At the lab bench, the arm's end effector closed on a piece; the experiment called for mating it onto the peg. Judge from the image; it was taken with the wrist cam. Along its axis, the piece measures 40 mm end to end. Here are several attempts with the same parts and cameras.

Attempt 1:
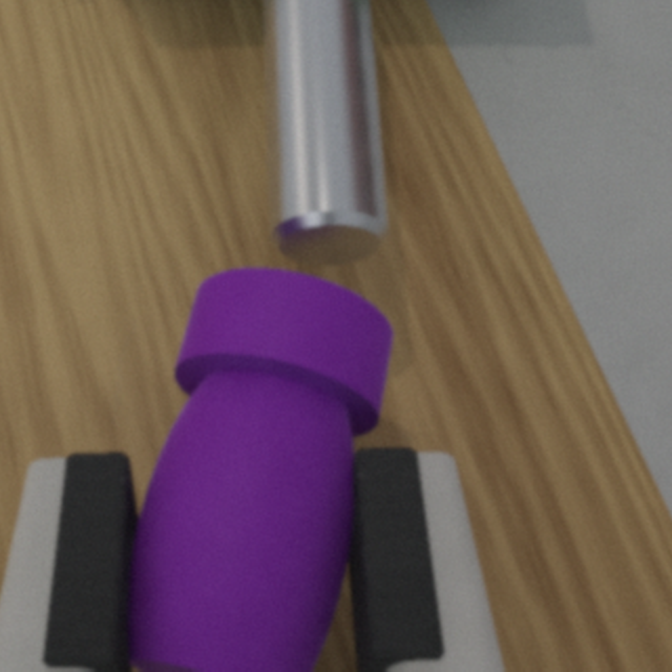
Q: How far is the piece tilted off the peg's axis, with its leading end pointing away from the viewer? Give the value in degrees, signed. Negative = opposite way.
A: 4

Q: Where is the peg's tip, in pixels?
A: [329, 245]

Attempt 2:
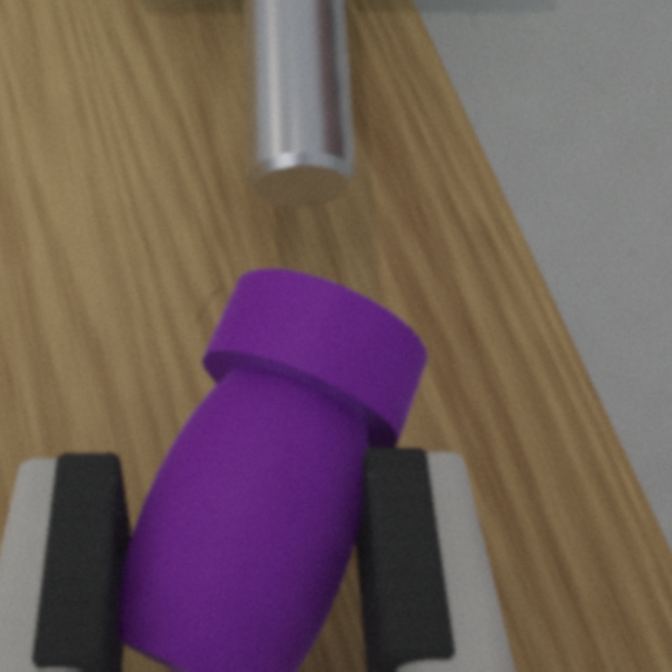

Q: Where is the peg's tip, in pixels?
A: [301, 186]

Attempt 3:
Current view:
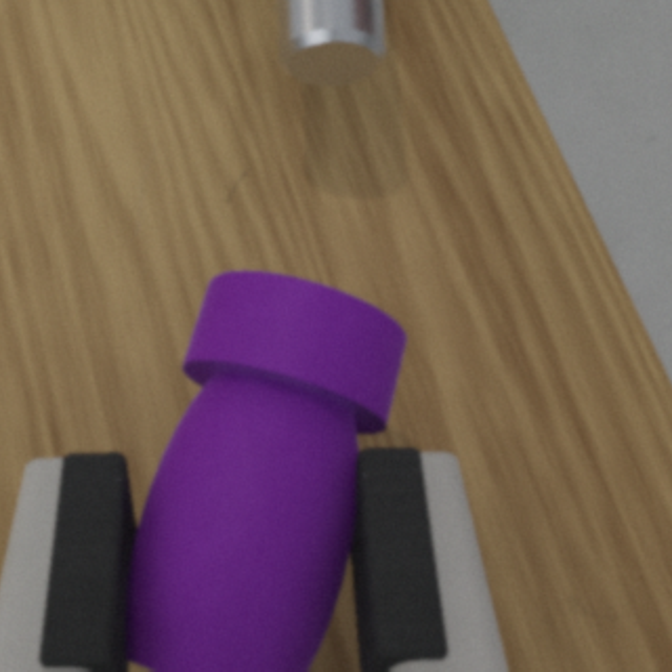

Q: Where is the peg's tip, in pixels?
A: [332, 64]

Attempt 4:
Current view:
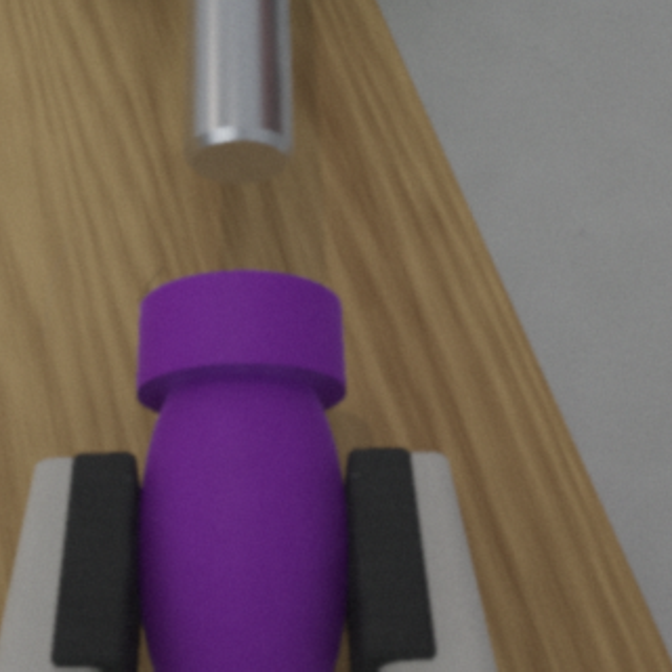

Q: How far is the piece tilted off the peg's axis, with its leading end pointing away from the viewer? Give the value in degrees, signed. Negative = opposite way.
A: 0

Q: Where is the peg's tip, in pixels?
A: [239, 162]

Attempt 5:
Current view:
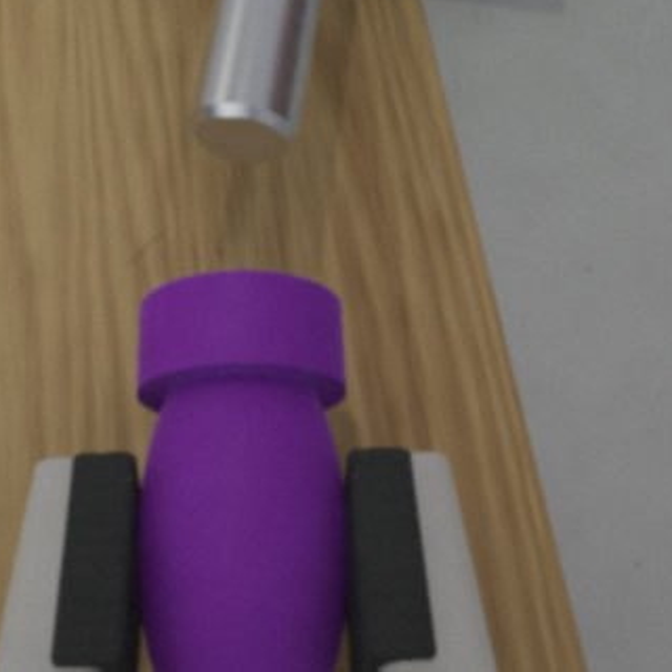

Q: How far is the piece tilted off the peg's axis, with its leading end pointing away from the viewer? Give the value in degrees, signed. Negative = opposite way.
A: 1

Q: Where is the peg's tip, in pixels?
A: [241, 140]

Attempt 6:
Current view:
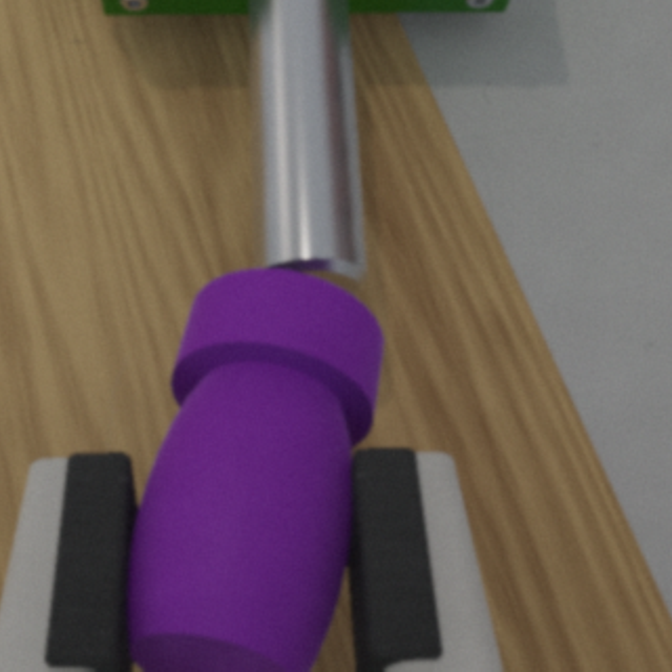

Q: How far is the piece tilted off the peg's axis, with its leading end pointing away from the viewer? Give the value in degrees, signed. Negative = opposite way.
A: 16

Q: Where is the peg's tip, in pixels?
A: [311, 289]

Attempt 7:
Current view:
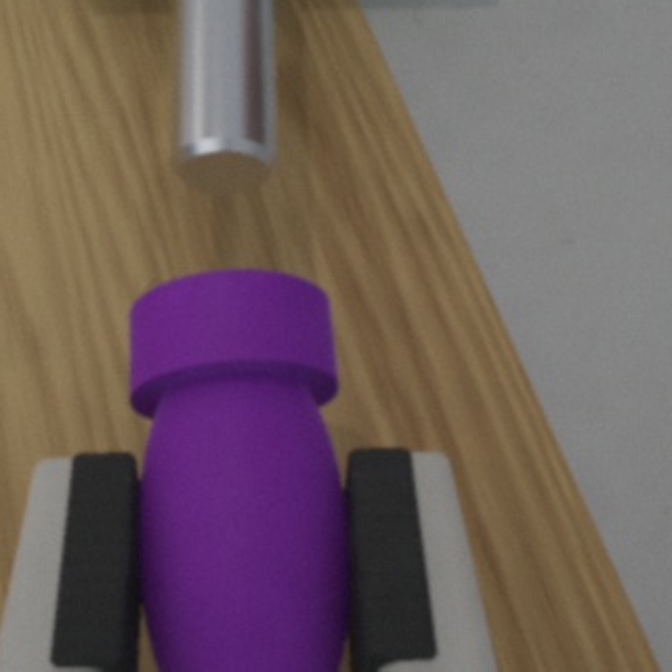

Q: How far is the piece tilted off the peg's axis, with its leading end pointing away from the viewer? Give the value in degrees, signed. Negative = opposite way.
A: 0

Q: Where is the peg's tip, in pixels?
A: [224, 173]
